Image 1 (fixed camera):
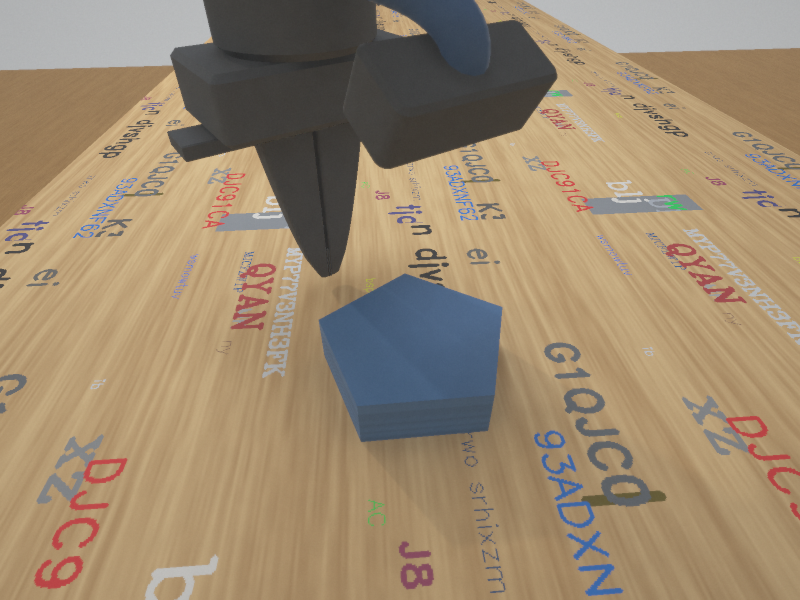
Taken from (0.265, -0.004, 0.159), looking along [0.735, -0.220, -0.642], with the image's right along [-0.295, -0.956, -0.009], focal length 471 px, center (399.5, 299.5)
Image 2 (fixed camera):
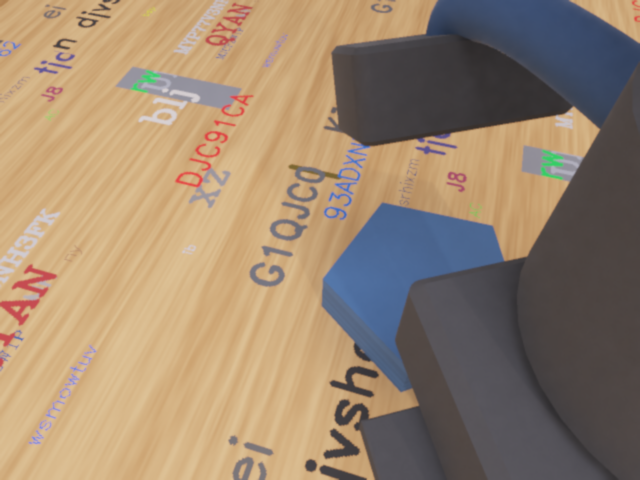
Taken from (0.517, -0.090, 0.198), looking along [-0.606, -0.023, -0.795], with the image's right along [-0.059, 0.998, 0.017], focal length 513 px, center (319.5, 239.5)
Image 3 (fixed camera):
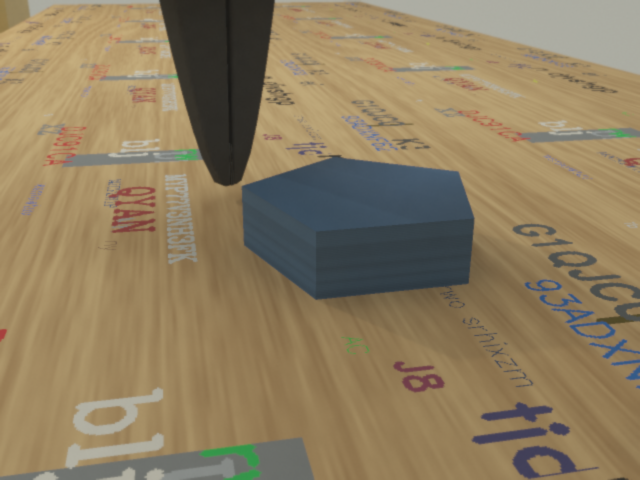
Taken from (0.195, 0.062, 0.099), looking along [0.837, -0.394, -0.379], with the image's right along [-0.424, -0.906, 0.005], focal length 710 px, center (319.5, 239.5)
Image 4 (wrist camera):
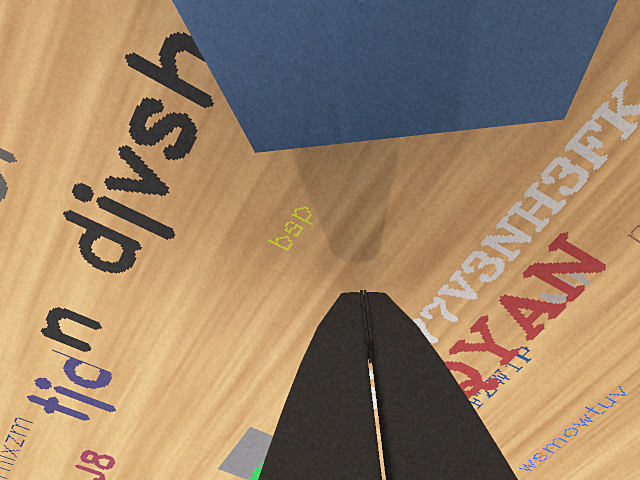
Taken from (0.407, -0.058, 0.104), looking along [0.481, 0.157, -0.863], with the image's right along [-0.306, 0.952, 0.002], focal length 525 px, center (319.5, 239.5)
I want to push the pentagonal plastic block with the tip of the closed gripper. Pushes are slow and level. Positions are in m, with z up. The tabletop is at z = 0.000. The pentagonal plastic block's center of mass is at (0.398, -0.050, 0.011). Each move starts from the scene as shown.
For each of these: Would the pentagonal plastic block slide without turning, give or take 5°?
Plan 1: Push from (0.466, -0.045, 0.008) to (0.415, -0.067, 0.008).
No
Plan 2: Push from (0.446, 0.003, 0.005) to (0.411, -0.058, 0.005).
No
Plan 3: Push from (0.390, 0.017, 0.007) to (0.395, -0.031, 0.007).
Yes
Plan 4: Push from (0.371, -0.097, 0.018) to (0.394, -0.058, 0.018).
Yes
